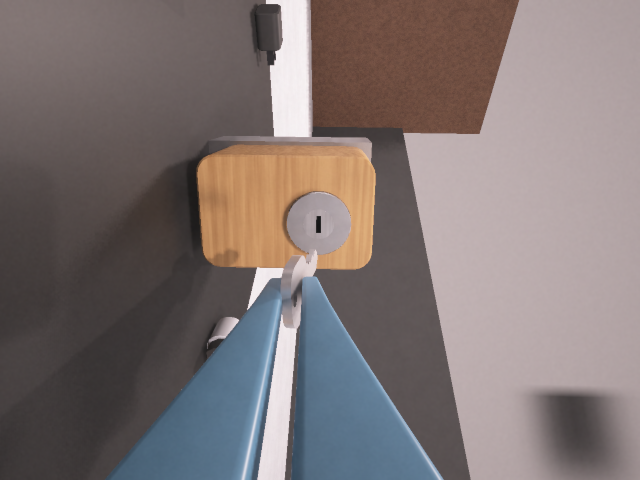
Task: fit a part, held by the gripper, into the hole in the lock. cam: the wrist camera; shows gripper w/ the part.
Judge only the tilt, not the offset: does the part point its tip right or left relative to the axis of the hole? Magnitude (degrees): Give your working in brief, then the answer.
Tip at x=314, y=255
30 mm back along its center line: x=293, y=294
If it were straight, that would be at x=310, y=290
The difference has a component of 16.6 px left
At about 3.46 px/mm, that's 16.6 / 3.46 = 4.8 mm
Its tail end leans asin(4.8 / 30) = 9° that way, so its tip points right
Answer: Right, 9°

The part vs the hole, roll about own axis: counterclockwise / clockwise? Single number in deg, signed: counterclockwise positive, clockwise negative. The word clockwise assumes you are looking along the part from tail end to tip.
3

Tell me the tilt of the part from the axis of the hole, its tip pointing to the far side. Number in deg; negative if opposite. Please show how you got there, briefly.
Tip at x=314, y=255
30 mm back along its center line: x=293, y=294
If it were straight, that would be at x=310, y=290
The difference has a component of 6.6 px to the far side
At about 3.17 px/mm, that's 6.6 / 3.17 = 2.1 mm
Its tail end leans asin(2.1 / 30) = 4° that way, so its tip points to the near side
Answer: -4
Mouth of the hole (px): x=318, y=224
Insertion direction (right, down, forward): [0.03, -0.30, 0.95]
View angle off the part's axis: 25°
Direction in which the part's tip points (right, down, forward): [0.19, -0.34, 0.92]
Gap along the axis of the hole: 42.0 mm
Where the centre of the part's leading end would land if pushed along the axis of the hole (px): x=318, y=224
